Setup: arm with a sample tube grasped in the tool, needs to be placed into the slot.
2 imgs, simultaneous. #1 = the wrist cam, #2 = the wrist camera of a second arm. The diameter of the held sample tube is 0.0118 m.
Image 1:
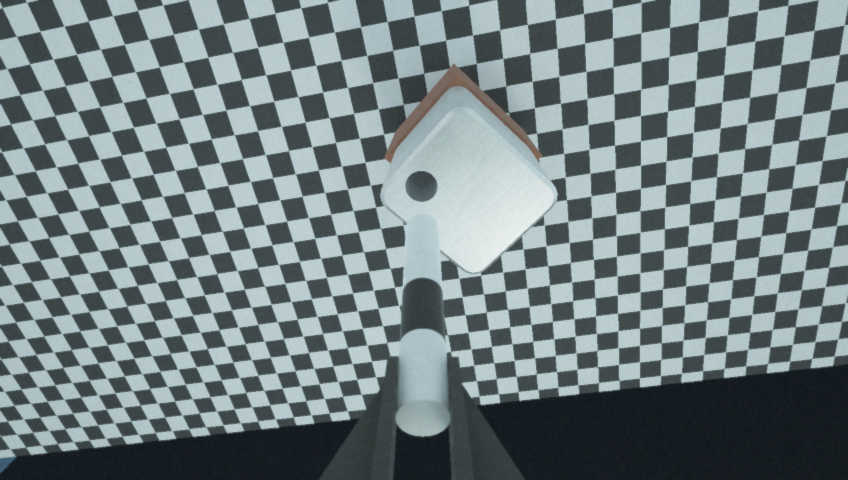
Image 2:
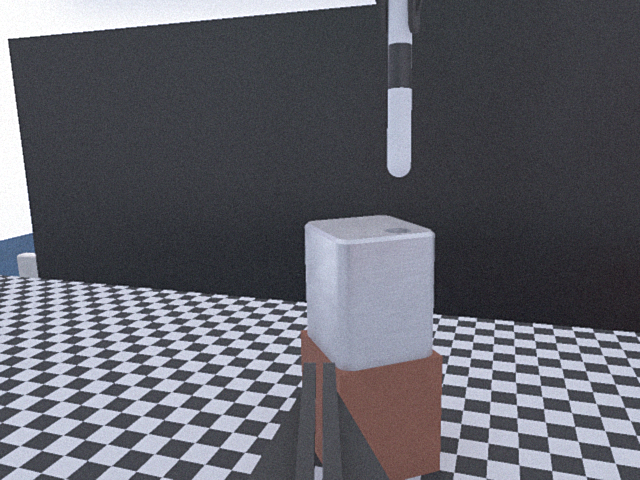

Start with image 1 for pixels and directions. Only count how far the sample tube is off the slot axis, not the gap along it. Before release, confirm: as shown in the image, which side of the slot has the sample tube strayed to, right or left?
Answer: Right
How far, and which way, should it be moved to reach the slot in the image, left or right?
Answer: 1.9 mm left
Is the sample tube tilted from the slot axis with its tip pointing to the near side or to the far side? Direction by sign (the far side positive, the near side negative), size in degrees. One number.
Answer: -6
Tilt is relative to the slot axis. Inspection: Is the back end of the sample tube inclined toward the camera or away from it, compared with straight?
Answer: The back end is inclined 6° away from the camera.
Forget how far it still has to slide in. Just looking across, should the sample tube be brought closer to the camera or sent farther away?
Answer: closer
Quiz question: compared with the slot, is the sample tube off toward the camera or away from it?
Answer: Away from it
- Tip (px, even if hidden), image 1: (422, 222)
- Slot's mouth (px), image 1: (421, 186)
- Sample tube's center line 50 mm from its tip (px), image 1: (422, 307)
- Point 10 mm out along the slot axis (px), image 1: (420, 194)
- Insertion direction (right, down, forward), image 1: [0.04, -0.42, 0.91]
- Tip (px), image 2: (398, 176)
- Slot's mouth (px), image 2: (397, 230)
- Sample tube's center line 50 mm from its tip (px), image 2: (399, 77)
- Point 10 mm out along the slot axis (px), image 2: (397, 211)
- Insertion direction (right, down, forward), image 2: [0.02, 0.98, 0.20]
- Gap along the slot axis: 27.3 mm
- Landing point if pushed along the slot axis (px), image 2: (398, 228)
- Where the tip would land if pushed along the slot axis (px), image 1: (424, 197)
